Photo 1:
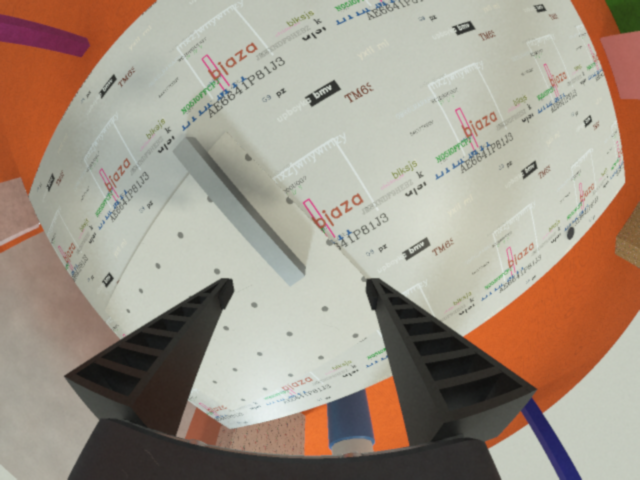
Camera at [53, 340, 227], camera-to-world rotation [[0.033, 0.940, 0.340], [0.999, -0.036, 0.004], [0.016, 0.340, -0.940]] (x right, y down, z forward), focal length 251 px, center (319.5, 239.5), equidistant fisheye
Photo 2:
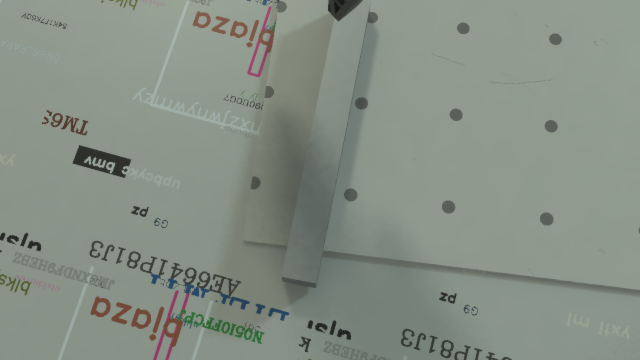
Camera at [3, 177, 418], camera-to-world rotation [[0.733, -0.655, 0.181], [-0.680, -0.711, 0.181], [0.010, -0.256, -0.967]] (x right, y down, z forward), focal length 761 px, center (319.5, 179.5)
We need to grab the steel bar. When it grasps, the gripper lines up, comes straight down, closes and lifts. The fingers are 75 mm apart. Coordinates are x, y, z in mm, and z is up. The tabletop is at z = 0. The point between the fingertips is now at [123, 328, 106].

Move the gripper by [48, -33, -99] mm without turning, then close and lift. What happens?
A finger catches its edge, and pushes it aside.
